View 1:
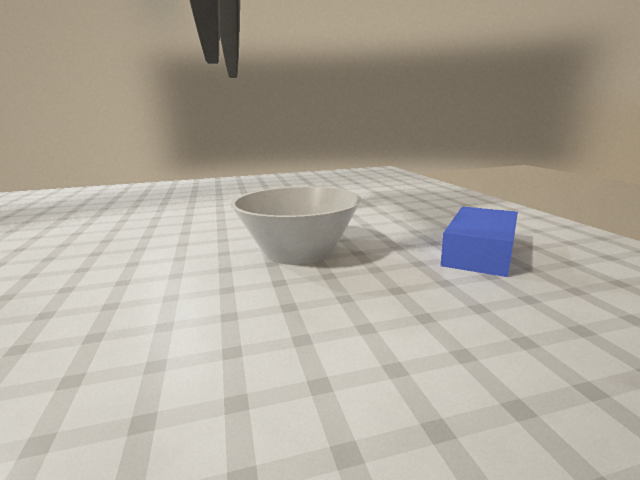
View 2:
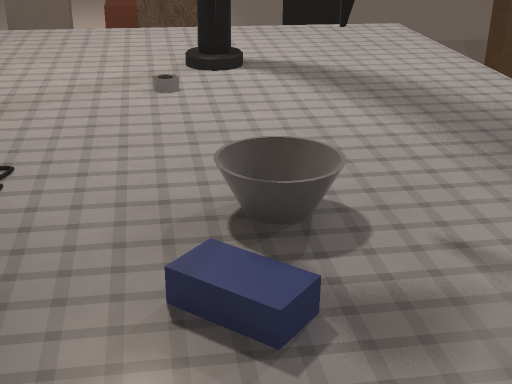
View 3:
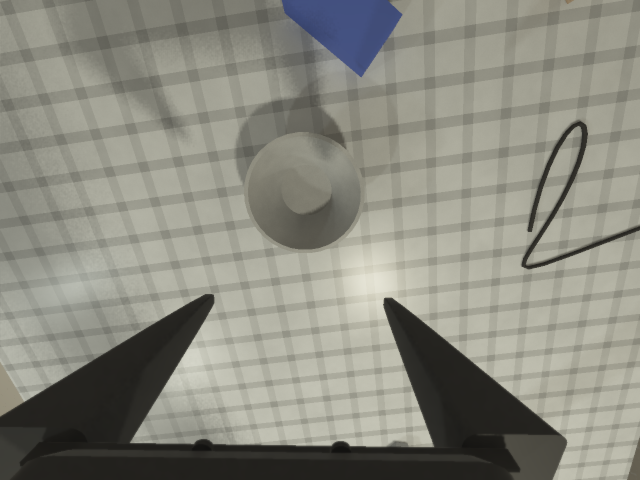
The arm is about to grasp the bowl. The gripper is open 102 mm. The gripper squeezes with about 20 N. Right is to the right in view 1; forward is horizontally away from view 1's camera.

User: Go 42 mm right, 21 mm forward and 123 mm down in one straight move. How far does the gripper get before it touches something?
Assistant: About 115 mm
